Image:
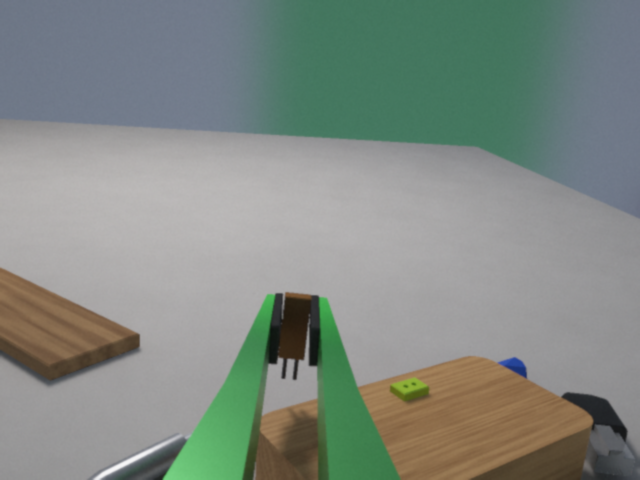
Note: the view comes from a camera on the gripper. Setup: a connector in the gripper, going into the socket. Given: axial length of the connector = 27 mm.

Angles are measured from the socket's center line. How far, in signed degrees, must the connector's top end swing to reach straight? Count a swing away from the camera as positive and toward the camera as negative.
-2°

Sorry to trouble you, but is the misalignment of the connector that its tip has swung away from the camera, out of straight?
No

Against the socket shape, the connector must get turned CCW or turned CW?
CCW

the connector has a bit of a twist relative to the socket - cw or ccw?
cw

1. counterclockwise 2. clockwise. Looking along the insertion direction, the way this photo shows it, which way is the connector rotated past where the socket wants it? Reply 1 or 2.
2

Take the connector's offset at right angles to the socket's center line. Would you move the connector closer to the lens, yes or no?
No

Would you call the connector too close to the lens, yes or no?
Yes

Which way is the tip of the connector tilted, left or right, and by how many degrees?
Left, 2 degrees

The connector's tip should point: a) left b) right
b

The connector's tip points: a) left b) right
a

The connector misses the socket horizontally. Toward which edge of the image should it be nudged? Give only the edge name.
right

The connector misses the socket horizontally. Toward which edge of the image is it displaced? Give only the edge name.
left
